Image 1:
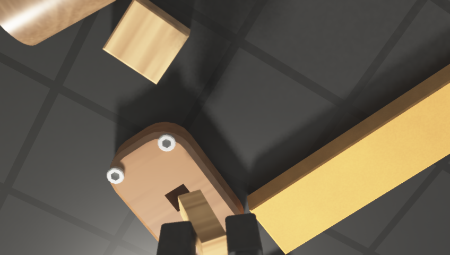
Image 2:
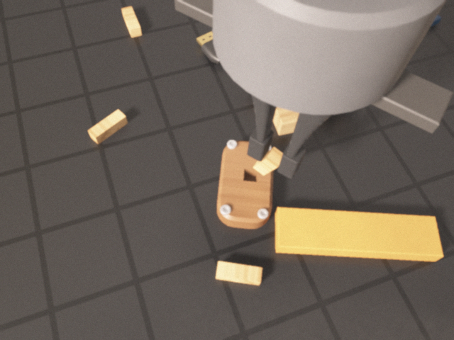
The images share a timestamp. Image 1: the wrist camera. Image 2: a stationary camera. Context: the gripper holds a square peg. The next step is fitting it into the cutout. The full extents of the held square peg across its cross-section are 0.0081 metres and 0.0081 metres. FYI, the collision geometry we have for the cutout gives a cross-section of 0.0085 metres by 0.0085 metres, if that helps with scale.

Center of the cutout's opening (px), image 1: (180, 197)
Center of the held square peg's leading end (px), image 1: (190, 202)
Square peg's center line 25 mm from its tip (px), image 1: (215, 248)
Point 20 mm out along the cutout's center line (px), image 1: (177, 227)
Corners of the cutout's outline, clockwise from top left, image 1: (164, 195), (183, 183), (196, 200), (177, 212)
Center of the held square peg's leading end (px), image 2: (261, 166)
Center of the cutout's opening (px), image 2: (250, 175)
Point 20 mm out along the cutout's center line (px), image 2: (253, 159)
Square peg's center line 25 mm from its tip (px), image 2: (275, 157)
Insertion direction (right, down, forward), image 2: [-0.05, 0.48, 0.88]
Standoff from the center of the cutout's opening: 10.7 mm
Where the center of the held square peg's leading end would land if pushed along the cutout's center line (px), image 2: (259, 174)
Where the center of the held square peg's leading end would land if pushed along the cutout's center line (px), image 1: (191, 187)

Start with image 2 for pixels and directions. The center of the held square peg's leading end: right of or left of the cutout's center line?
Right

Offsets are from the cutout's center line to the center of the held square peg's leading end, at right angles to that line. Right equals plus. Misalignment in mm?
5.5 mm

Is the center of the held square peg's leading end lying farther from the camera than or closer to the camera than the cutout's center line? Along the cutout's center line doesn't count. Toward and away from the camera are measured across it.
Farther

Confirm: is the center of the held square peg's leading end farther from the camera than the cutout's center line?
Yes

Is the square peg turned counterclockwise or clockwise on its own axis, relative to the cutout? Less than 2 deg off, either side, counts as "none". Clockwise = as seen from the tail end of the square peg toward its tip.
Clockwise

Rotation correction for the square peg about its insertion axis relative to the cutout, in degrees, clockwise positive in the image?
-26.7

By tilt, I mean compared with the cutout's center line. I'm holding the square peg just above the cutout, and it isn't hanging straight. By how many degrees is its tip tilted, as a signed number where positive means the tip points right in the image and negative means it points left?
-14.4°

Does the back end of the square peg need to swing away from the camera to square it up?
Yes

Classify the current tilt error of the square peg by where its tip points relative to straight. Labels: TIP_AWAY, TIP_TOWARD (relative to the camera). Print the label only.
TIP_AWAY

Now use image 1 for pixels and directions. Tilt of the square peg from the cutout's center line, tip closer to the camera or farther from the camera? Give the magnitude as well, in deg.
Closer, 4.4 deg
